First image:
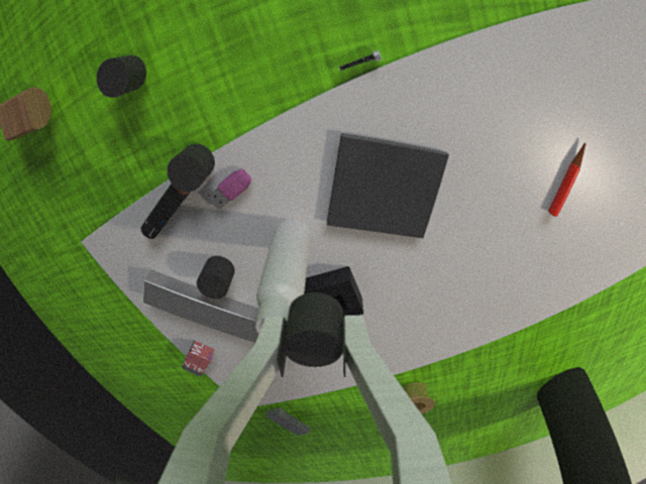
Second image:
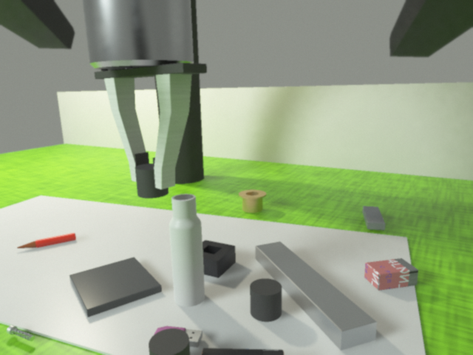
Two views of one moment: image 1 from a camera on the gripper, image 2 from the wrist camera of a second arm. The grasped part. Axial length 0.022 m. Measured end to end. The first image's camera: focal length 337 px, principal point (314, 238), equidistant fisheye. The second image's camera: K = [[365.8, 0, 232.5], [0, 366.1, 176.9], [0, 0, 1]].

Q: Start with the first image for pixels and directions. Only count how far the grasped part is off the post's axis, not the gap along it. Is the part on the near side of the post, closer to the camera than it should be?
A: Yes

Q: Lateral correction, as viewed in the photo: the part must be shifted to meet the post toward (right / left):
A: Left

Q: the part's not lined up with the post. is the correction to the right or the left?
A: to the left

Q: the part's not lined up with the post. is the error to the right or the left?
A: to the right
